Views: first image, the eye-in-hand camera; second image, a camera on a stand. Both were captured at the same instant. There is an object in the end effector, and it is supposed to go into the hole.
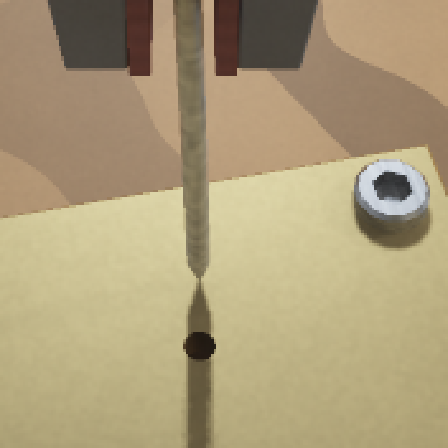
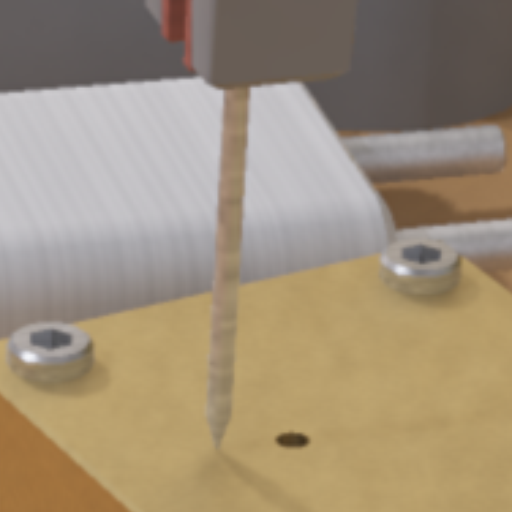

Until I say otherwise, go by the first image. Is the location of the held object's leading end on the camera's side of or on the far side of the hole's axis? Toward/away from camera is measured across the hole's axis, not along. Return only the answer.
Far side

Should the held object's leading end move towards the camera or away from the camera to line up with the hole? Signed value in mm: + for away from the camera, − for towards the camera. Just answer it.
-6

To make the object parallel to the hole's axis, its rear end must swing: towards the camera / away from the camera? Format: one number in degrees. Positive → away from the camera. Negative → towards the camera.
0

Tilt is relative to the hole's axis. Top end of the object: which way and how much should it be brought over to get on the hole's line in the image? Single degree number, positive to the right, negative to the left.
2°
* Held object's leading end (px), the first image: (199, 279)
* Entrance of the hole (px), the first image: (199, 345)
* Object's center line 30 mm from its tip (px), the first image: (189, 48)
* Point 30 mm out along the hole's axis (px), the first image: (203, 116)
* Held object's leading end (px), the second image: (216, 448)
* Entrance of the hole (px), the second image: (292, 440)
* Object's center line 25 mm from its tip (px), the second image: (233, 154)
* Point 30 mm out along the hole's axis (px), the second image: (308, 82)
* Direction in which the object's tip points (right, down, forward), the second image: [-0.08, 0.89, 0.45]
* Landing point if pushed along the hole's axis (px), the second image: (216, 450)
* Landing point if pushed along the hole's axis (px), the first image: (199, 280)
